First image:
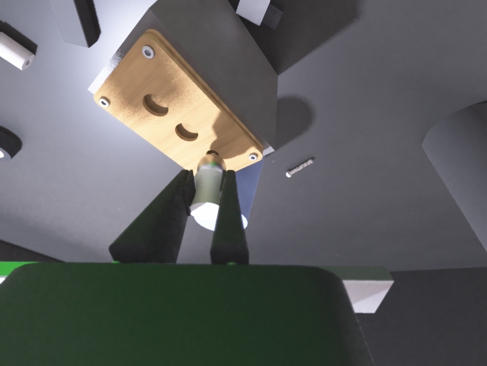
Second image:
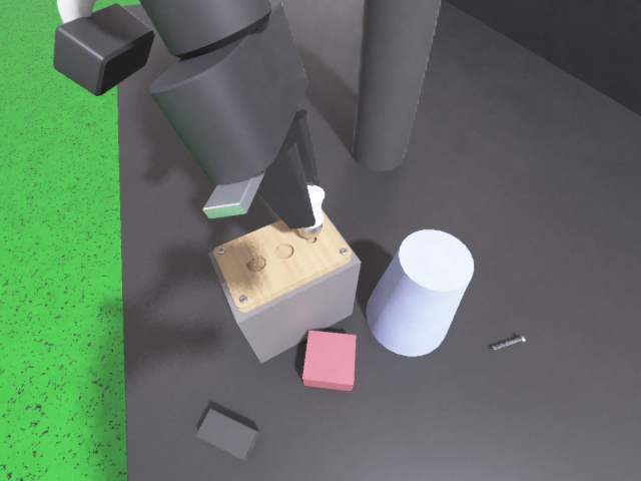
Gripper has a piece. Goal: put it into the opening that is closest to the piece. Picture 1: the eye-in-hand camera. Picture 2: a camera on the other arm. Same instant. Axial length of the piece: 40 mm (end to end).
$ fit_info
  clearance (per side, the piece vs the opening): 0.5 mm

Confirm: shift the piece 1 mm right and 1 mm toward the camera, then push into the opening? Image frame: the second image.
Not yet. Swing the piece's back end 2° left and 5° toward the camera, pivoting on its tip. Then make that move, and push it straight in.
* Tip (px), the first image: [213, 155]
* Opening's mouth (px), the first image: [212, 154]
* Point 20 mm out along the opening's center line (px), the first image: [205, 179]
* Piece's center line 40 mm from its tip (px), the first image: [206, 211]
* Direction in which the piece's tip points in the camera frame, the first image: [0.01, -0.81, 0.59]
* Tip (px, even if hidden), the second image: [310, 236]
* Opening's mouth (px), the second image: [311, 238]
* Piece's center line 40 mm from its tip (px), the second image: [310, 194]
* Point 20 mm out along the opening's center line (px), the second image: [310, 221]
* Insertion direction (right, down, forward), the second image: [0.01, 0.58, 0.81]
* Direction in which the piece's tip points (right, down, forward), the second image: [-0.02, 0.66, 0.75]
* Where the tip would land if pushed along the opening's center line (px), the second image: [310, 237]
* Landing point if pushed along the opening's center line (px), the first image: [213, 154]
